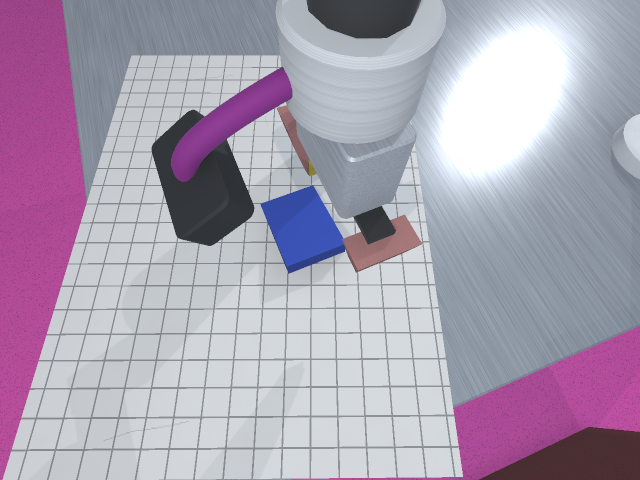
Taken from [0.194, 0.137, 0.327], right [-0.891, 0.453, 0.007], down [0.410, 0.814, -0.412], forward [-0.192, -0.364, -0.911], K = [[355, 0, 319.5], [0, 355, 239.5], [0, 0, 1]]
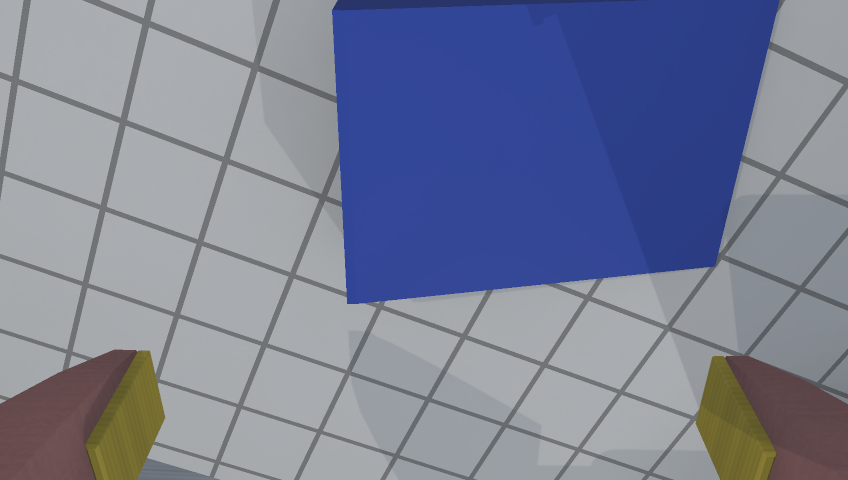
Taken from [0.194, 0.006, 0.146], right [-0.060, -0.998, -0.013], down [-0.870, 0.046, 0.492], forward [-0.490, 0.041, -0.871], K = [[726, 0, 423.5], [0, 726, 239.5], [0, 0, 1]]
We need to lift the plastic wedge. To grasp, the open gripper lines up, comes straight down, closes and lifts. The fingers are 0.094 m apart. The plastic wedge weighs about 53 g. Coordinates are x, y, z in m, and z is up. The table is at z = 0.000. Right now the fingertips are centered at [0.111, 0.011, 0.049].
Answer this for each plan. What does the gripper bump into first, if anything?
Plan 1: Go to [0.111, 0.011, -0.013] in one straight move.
The plastic wedge
